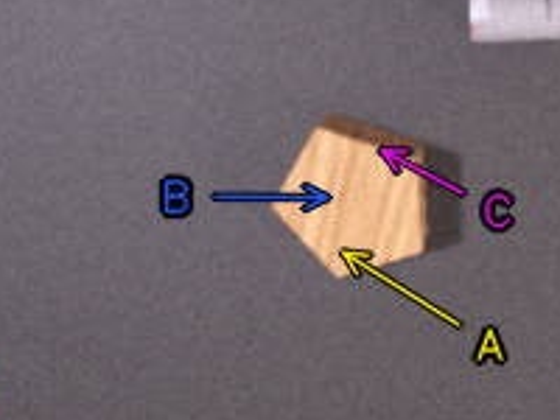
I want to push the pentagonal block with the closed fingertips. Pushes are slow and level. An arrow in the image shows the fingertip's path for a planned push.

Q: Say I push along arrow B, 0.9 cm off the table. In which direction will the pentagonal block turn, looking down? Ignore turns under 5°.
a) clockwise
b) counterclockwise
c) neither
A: c
